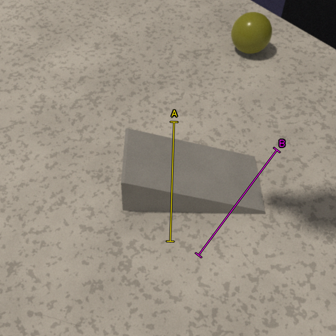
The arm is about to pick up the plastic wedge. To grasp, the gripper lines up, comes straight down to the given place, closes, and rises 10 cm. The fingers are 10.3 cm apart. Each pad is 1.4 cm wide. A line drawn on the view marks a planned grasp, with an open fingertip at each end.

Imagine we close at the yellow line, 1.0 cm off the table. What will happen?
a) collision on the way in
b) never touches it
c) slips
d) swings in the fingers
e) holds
e
